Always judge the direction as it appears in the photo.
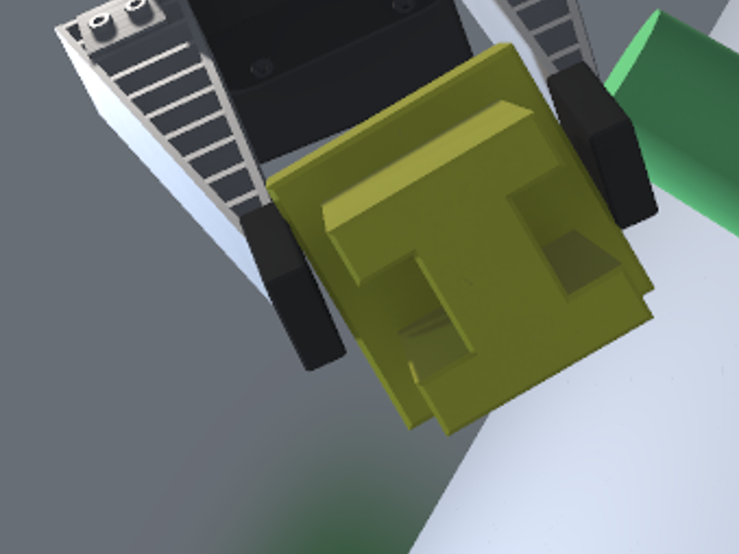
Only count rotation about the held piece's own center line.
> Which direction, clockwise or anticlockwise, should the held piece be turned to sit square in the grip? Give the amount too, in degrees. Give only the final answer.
Clockwise, 6 degrees
